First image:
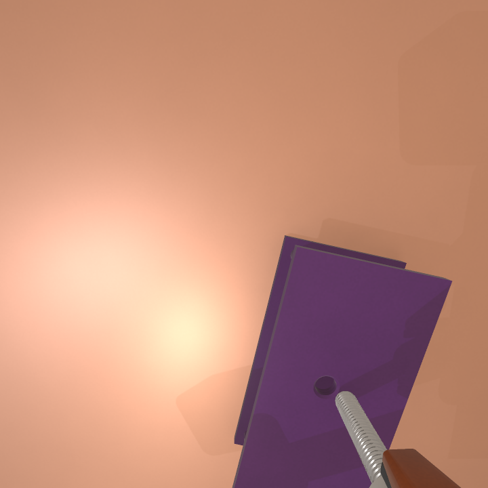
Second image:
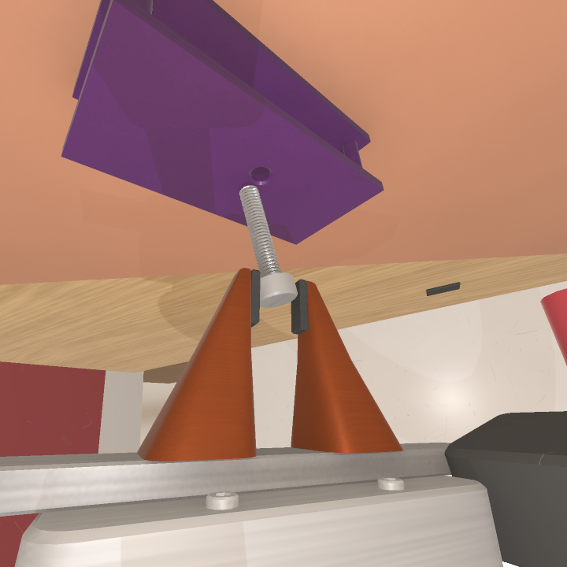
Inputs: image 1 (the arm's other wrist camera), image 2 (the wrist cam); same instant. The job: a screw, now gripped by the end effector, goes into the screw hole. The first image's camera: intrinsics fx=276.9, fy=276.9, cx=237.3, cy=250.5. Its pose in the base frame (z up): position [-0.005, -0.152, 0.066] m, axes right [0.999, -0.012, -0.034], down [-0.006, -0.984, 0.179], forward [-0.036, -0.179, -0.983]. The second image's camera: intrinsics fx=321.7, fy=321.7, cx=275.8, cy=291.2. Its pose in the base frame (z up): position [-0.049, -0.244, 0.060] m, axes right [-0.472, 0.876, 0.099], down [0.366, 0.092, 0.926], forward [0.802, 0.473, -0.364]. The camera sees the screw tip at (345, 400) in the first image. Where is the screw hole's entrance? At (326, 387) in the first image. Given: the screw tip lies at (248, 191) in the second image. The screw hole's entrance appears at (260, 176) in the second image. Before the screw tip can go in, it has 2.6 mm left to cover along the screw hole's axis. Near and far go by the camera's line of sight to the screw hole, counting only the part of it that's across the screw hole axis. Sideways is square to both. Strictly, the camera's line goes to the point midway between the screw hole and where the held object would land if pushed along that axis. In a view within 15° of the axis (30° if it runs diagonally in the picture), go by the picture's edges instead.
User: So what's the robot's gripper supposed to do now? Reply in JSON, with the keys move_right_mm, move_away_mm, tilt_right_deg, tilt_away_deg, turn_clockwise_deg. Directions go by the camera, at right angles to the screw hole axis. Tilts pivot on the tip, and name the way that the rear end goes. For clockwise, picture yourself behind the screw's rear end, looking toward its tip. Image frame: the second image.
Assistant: {"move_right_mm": 4.1, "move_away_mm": -3.1, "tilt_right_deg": -8, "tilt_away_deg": -1, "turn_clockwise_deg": 0}
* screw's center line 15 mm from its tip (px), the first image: (365, 438)
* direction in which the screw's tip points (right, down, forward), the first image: [0.08, -0.04, 1.00]
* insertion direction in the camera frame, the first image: [0.03, -0.18, 0.98]
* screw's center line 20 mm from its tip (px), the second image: (263, 248)
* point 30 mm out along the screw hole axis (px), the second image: (270, 266)
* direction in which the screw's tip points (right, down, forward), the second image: [-0.24, -0.91, 0.33]
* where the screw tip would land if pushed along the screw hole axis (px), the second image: (248, 184)
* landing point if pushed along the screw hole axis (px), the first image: (342, 394)
